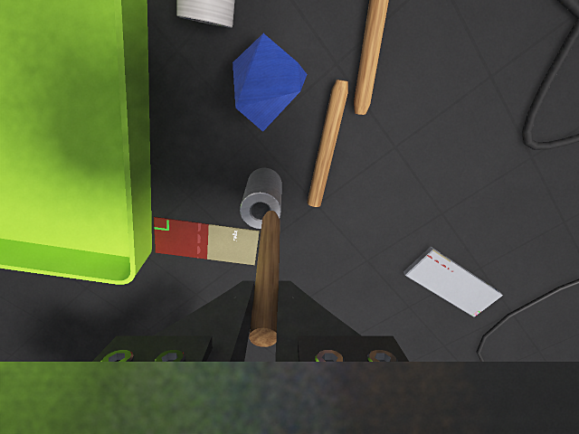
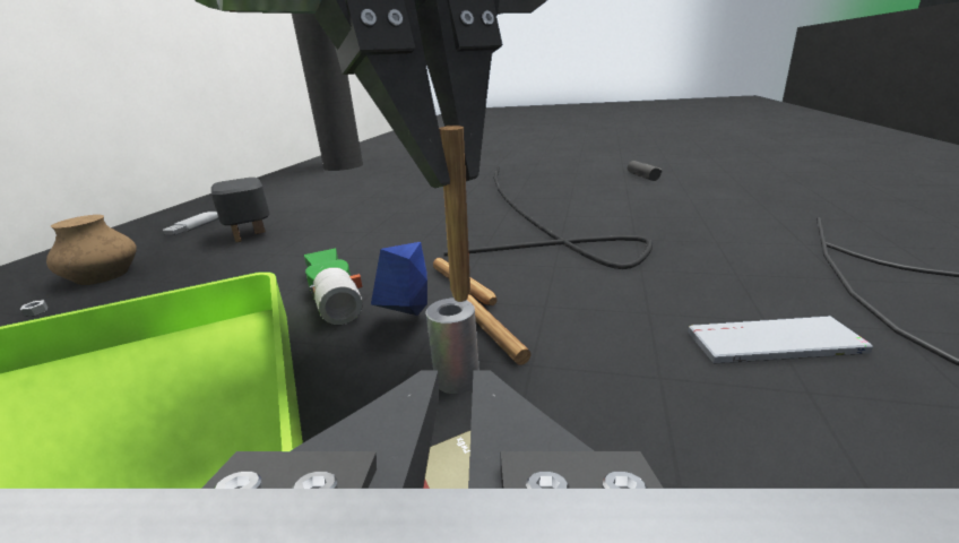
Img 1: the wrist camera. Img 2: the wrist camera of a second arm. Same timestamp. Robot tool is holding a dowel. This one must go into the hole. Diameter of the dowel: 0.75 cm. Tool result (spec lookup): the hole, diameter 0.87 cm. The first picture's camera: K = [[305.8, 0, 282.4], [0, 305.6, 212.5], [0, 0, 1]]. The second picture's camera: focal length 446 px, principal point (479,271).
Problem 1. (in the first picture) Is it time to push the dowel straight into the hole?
Not yet. Tilt the dowel's rear end 3° nearer to the camera, pivoting on its tip. Move the dowel 4.9 mm to the left. Then push it straight in.
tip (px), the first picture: (271,215)
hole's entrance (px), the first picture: (260,211)
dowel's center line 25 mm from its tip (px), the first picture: (269,250)
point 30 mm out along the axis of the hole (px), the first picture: (254,250)
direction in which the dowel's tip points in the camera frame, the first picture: [0.00, -0.51, 0.86]
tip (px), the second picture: (461,298)
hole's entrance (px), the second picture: (450,309)
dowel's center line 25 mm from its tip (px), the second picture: (457,237)
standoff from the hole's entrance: 2.9 mm
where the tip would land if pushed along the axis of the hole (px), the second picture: (461,305)
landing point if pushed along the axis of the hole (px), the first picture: (271,212)
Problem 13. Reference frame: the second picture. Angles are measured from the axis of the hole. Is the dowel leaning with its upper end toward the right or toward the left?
Its upper end is leaning toward the right.
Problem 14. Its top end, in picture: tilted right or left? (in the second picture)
right
